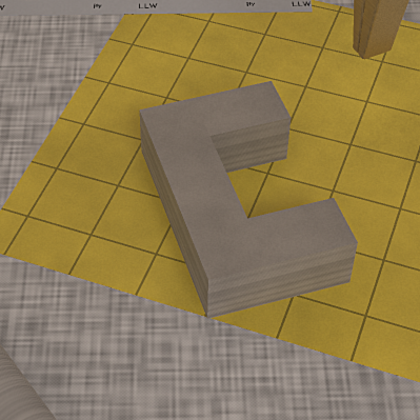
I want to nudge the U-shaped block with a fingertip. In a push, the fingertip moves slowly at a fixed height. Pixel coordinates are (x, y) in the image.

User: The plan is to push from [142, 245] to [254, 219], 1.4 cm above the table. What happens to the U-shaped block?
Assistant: It slides, and turns counterclockwise by about 30° (seen from above).

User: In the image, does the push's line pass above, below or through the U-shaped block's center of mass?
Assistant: Below it

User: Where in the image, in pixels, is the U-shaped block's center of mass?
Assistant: [229, 196]

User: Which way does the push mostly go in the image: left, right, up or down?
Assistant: right
